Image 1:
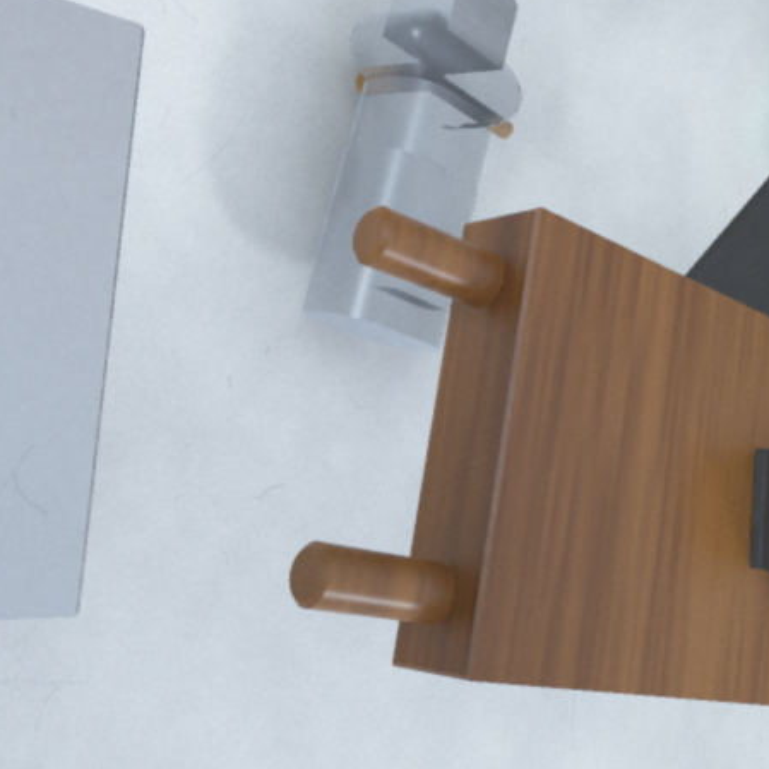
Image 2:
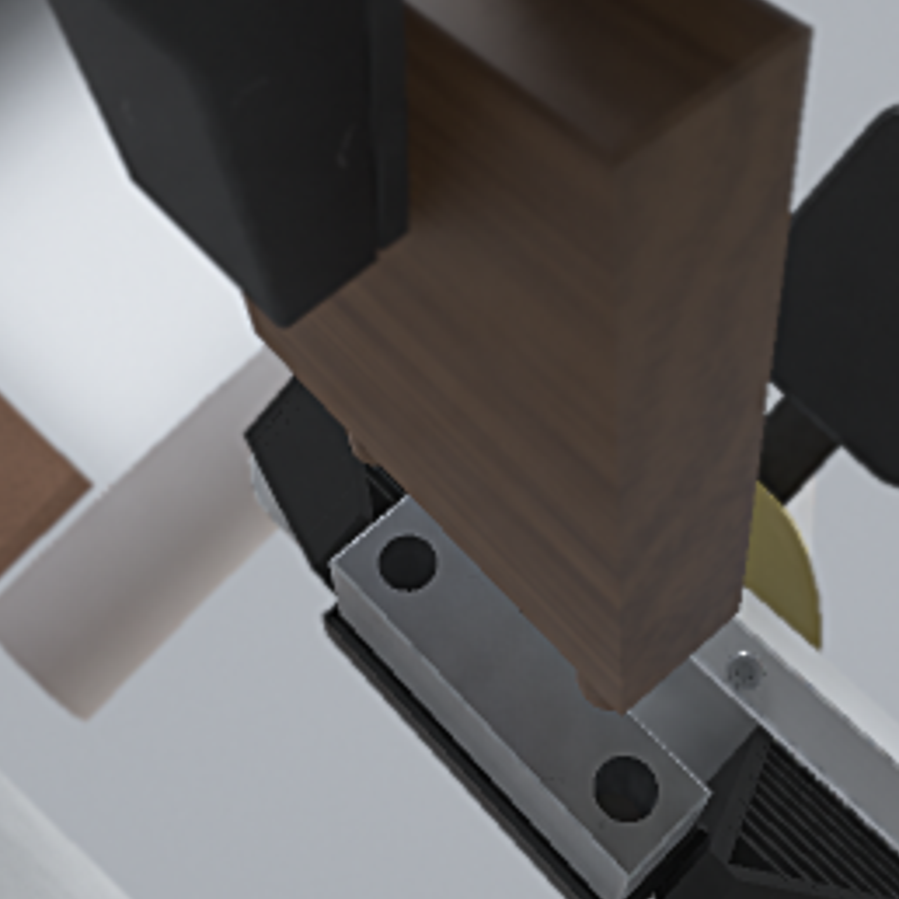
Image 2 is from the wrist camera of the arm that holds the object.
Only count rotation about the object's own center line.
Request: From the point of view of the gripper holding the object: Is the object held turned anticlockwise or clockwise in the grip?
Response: clockwise
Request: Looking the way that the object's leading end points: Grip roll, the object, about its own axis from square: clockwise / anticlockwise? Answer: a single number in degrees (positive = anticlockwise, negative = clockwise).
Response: -3
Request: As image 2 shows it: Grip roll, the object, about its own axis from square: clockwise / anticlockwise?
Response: clockwise
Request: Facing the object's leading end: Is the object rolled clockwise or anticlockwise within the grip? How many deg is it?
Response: 3° anticlockwise
